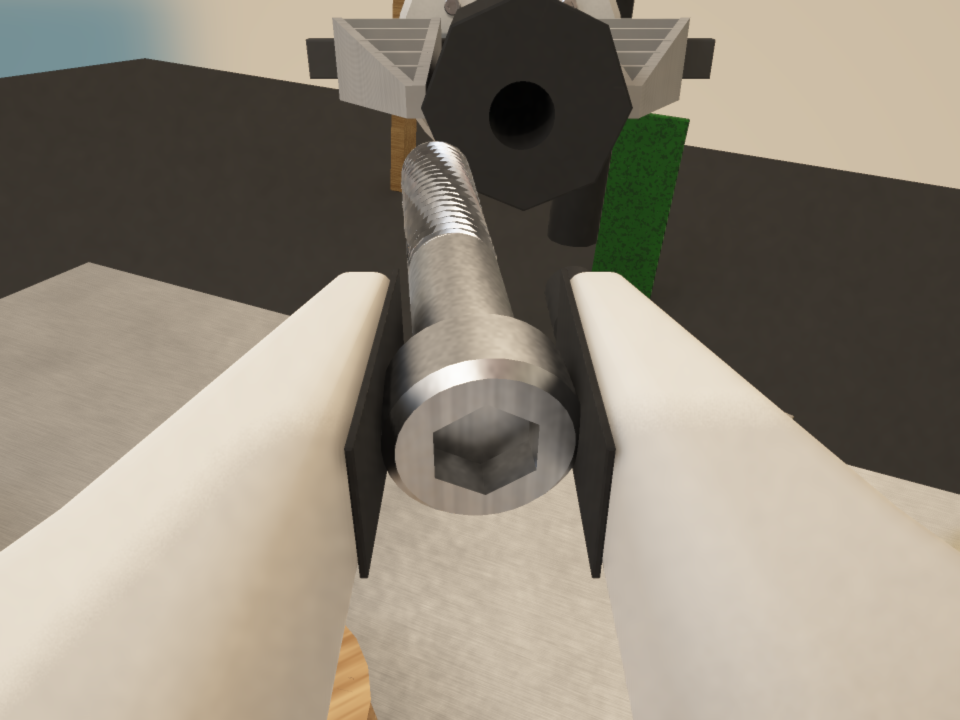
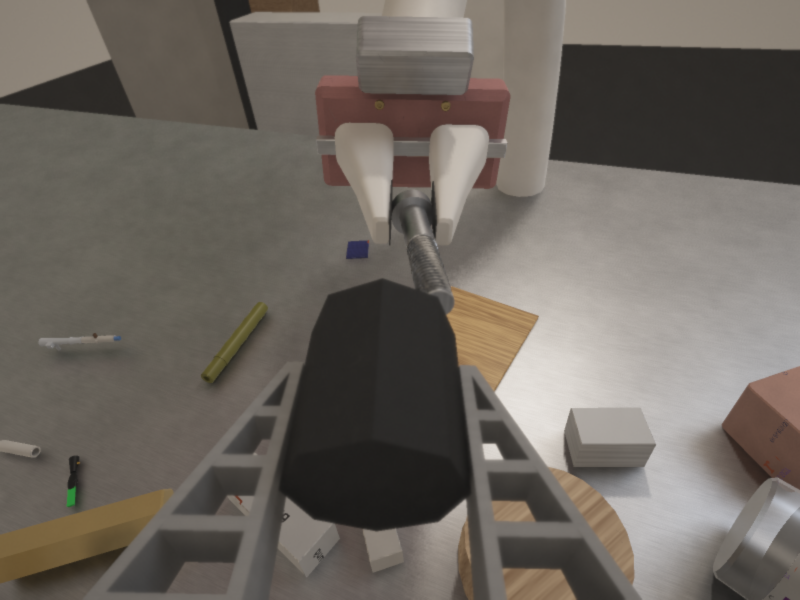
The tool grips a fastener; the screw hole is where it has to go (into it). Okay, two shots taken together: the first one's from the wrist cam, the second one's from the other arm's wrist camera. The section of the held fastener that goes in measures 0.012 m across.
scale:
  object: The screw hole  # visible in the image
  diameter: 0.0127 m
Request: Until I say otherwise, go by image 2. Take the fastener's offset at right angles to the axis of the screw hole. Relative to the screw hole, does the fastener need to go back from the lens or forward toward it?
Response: Forward toward the lens, 6 mm.
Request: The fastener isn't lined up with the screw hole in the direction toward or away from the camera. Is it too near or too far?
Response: Too far
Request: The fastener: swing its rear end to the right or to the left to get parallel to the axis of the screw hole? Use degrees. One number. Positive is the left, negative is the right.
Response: -7
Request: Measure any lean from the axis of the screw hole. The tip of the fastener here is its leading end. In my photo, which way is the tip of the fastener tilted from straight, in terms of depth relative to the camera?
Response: Toward the camera
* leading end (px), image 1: x=435, y=174
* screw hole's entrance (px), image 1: x=522, y=116
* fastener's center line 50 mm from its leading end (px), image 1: x=463, y=329
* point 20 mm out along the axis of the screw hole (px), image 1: x=528, y=139
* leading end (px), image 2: x=437, y=304
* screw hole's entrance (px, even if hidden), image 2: x=386, y=336
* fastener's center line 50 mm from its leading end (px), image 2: x=416, y=230
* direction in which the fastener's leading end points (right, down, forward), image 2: [0.10, 0.60, -0.79]
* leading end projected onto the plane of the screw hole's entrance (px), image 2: x=440, y=350
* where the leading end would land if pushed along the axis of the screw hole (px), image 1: x=441, y=147
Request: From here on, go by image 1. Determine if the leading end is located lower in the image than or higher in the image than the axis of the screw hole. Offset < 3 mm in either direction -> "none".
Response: lower
